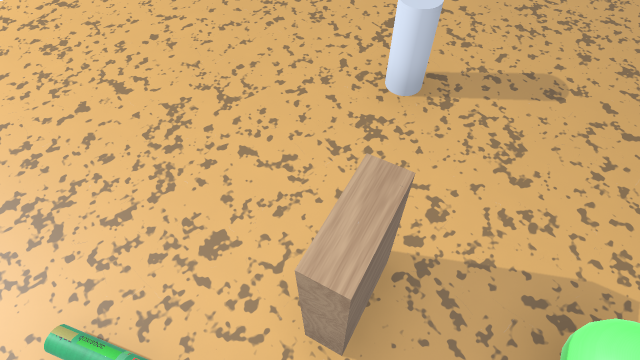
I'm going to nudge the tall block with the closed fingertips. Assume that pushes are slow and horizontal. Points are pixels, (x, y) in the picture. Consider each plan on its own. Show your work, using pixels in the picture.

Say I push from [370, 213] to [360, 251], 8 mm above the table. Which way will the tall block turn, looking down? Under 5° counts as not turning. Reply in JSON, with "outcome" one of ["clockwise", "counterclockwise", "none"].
Center of mass: [353, 264]
The line of the push goes through the center of mass.
That leaves almost no lever to turn it.
Answer: {"outcome": "none"}

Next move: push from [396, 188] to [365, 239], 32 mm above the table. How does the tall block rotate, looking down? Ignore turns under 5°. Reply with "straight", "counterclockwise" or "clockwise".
Center of mass: [353, 264]
Looking along the push, its line passes 4 mm right of the center of mass.
That leaves almost no lever to turn it.
Answer: straight
